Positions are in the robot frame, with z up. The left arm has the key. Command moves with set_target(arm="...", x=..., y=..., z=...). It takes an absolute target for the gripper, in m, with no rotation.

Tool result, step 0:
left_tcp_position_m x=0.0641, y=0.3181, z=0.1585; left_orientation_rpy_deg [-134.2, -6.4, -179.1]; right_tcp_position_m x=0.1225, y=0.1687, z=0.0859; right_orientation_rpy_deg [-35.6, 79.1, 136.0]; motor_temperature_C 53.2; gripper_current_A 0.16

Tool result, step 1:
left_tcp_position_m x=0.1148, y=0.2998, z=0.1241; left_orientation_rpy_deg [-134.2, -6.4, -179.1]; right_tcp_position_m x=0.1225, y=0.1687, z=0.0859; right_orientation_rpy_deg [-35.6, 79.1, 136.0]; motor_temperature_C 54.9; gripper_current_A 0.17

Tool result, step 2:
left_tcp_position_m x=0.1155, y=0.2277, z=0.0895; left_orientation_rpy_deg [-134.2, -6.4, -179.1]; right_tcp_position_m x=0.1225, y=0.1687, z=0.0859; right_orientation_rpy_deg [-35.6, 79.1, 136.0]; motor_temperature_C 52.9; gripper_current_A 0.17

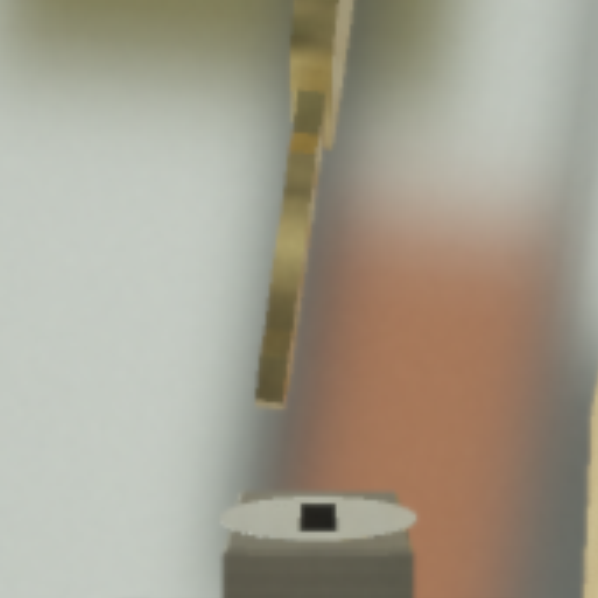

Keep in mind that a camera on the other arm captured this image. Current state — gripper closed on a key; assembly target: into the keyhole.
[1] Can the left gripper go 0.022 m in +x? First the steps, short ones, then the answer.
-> Now at x=0.1155, y=0.2277, z=0.0895
Move by x=0.0220, y=0.0000, z=0.0000
x: 0.1155 + 0.0220 = 0.1375
y: 0.2277 + 0.0000 = 0.2277
z: 0.0895 + 0.0000 = 0.0895
So: set_target(arm="left", x=0.1375, y=0.2277, z=0.0895)
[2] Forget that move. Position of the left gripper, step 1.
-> x=0.1148, y=0.2998, z=0.1241
